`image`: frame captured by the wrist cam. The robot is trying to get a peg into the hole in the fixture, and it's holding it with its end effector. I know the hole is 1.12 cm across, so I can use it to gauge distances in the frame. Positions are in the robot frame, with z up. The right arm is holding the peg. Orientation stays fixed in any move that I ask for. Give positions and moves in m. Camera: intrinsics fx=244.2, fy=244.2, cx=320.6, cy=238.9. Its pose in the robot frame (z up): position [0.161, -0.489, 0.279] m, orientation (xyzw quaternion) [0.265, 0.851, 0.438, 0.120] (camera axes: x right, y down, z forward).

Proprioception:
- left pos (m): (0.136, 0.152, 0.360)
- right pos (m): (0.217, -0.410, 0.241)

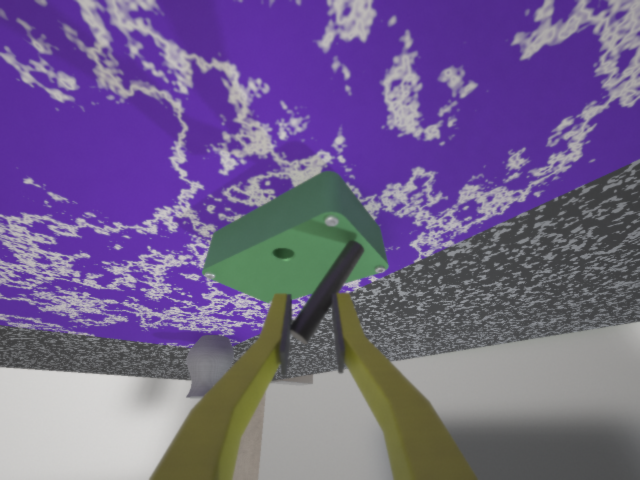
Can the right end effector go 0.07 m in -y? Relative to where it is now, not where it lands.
(0.000, -0.070, 0.000)
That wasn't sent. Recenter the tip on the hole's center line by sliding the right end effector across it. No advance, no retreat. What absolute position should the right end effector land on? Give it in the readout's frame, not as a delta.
(0.253, -0.421, 0.241)
